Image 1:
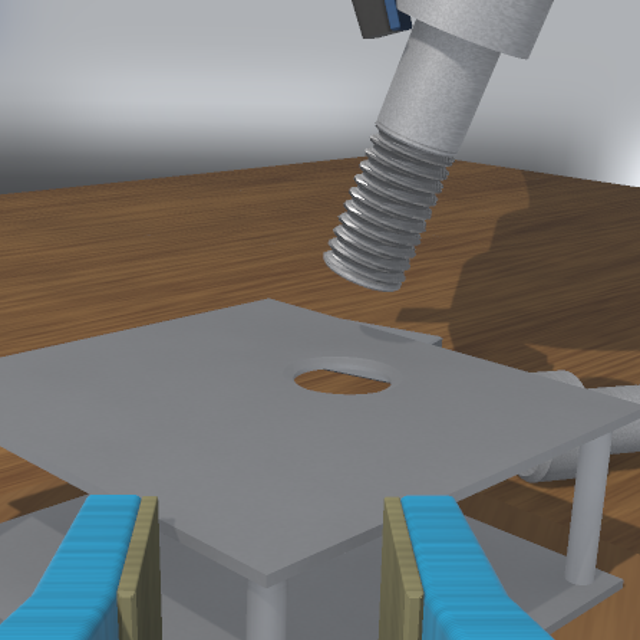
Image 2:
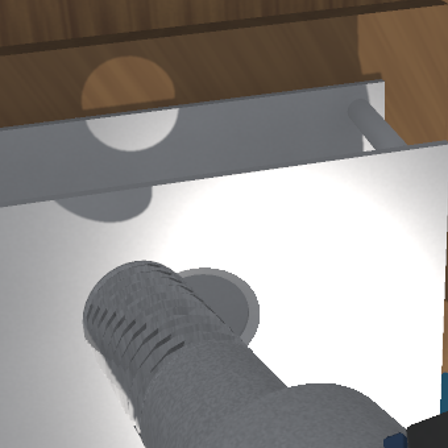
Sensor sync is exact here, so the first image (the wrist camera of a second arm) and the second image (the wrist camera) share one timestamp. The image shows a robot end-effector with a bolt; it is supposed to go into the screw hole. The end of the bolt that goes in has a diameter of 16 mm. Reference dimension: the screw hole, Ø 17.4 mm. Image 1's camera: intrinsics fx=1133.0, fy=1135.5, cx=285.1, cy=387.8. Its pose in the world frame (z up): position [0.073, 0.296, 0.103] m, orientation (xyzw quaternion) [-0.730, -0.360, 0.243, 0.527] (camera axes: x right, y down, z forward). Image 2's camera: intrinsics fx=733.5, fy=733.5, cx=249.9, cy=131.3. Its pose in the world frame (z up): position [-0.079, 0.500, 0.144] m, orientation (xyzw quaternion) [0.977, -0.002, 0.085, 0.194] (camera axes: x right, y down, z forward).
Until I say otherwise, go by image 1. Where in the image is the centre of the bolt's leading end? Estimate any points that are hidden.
(361, 273)

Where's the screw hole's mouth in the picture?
(342, 374)

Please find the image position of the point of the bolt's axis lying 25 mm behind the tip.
(413, 147)

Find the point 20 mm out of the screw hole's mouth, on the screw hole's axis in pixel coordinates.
(347, 262)

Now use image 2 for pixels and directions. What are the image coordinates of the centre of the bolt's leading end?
(135, 310)

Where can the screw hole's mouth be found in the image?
(199, 320)

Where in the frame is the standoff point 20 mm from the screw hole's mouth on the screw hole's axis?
(214, 404)

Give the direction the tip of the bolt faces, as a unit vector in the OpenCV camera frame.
[-0.43, -0.18, 0.88]

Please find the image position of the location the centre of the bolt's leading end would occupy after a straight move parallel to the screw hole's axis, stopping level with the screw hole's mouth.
(133, 257)

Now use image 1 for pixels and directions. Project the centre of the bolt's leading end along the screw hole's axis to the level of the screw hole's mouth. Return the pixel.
(357, 347)

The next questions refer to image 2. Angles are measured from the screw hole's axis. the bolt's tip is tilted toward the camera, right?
no

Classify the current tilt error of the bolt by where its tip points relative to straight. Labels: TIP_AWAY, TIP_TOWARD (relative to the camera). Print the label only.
TIP_AWAY

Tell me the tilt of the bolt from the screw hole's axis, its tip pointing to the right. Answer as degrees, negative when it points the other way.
-17

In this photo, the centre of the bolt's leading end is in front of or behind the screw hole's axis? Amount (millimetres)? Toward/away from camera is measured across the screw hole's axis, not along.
14.1 mm in front

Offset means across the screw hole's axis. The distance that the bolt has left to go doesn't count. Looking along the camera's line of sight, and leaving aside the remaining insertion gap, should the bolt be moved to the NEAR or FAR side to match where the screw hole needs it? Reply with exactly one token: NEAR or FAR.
FAR
